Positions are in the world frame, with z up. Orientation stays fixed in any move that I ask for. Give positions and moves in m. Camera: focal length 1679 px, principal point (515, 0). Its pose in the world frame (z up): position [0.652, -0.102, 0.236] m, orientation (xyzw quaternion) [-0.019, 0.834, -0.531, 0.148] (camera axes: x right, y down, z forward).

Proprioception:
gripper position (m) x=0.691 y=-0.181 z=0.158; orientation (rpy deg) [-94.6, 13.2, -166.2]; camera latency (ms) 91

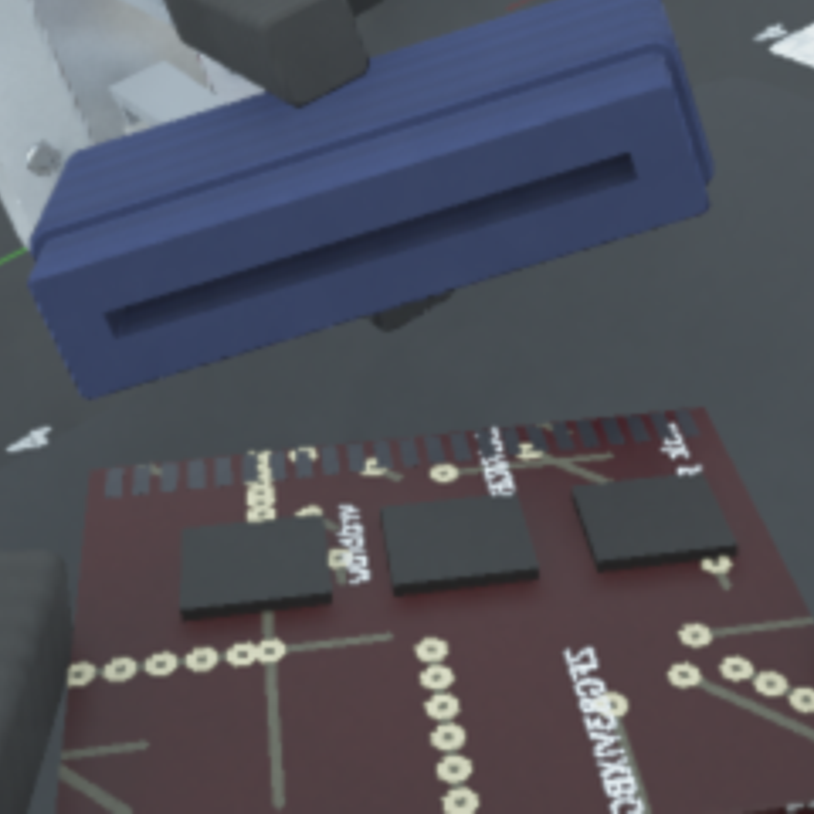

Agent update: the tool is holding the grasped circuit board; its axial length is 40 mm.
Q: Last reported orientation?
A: [-94.6, 13.2, -166.2]
